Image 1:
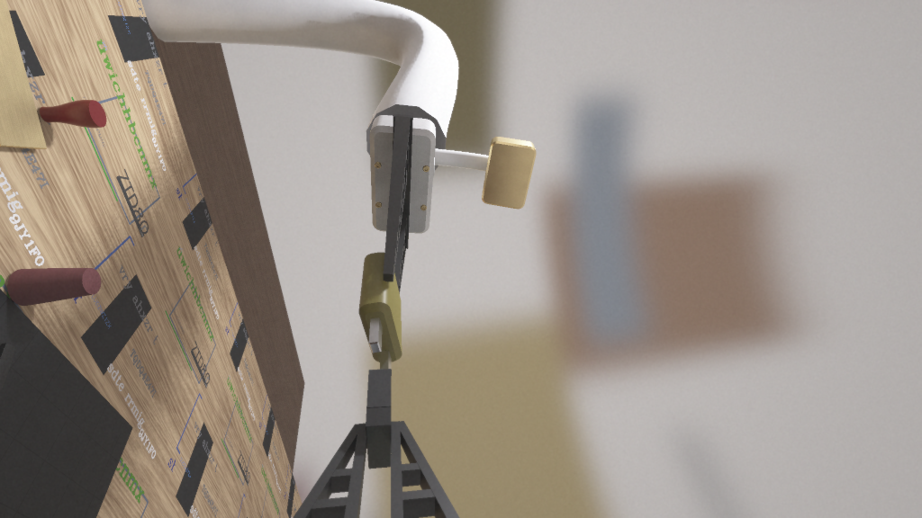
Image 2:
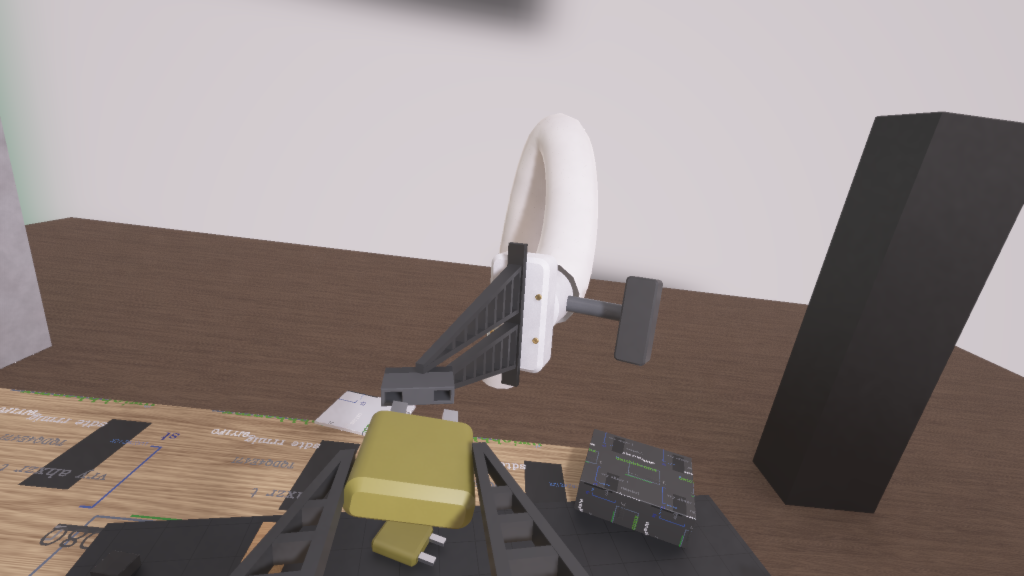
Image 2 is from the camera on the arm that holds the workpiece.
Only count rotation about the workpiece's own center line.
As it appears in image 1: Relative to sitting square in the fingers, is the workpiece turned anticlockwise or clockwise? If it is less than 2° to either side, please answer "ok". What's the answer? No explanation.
Anticlockwise

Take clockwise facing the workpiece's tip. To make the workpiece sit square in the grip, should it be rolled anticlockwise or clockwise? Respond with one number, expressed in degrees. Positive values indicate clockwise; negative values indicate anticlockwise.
11

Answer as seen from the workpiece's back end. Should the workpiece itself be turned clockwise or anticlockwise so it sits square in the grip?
Anticlockwise
